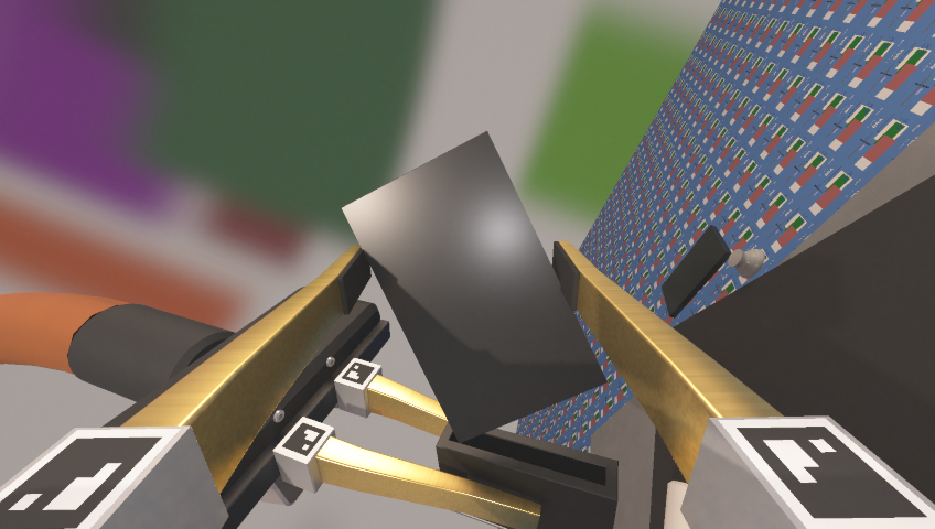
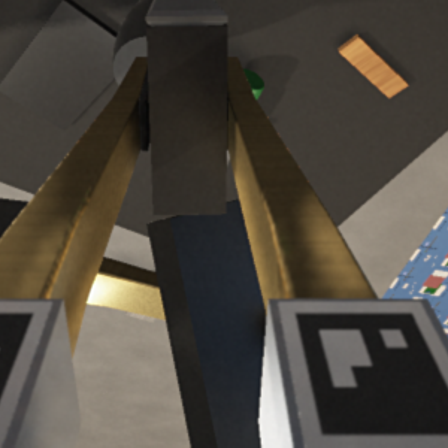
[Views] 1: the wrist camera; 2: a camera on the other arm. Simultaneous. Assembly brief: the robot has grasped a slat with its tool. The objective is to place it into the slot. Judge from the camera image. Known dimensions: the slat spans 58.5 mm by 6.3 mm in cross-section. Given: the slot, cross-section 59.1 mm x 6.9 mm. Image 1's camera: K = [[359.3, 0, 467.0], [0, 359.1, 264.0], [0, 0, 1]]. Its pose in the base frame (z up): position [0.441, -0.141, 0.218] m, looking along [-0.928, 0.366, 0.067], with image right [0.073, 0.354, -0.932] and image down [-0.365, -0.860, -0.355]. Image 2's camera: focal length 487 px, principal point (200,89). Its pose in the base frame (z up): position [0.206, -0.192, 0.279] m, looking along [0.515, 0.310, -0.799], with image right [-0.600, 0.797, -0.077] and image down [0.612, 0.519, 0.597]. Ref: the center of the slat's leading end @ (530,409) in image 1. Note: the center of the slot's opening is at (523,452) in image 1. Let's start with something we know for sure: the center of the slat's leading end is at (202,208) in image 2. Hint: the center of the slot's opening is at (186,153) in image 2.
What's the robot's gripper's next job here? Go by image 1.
Swing the slat's tail end 25° right and 19° toward the camera, pivoting on its leading end. Roll it 21° clockwise, as seen from its tail end. Move the slat 2.9 mm left and 3.9 mm toward the camera. Then guide it straight in.
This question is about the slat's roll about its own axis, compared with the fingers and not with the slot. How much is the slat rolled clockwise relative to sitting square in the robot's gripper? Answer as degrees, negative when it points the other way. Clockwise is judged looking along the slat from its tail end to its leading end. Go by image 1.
6
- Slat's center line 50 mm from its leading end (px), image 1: (471,288)
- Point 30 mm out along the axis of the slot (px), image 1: (522,394)
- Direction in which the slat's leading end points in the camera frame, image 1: [0.44, 0.90, 0.04]
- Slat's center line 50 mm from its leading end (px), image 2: (244,395)
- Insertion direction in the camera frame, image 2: [-0.01, -0.96, -0.27]
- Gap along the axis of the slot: 18.5 mm
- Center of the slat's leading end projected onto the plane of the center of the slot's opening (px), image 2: (201,149)
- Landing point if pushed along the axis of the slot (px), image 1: (530,444)
